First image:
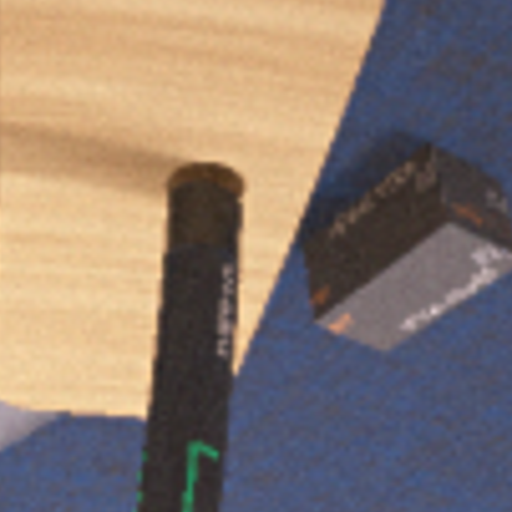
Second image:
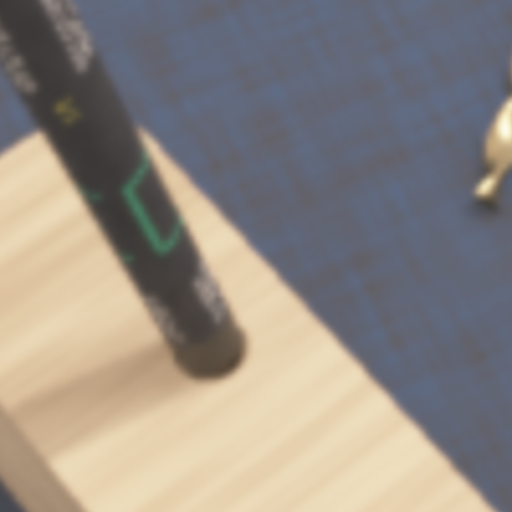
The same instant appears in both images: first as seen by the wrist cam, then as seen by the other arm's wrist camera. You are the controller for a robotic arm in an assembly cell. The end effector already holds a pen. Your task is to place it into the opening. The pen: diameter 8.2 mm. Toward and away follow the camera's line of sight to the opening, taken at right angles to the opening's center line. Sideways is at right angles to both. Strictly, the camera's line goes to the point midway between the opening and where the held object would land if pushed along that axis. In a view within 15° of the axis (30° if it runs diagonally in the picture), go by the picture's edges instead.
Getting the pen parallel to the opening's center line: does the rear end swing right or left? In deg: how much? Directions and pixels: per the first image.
right, 8°

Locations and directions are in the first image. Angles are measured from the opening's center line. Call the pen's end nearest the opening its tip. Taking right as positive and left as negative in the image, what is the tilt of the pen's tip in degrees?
8°

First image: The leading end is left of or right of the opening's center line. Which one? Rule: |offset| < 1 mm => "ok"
ok

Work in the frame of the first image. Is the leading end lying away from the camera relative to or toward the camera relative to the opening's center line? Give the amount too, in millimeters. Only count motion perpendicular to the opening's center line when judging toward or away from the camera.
away, 0.1 mm
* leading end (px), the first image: [205, 197]
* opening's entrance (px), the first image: [205, 187]
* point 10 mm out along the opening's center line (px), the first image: [215, 260]
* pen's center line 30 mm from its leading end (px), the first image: [186, 435]
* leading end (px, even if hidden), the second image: [208, 343]
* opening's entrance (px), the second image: [210, 348]
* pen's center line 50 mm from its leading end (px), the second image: [98, 146]
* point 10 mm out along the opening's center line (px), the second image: [201, 305]
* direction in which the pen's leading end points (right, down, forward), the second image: [0.14, 0.45, 0.88]
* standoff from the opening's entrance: 1.5 mm
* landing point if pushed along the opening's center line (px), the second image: [210, 349]
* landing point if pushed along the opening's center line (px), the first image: [204, 187]
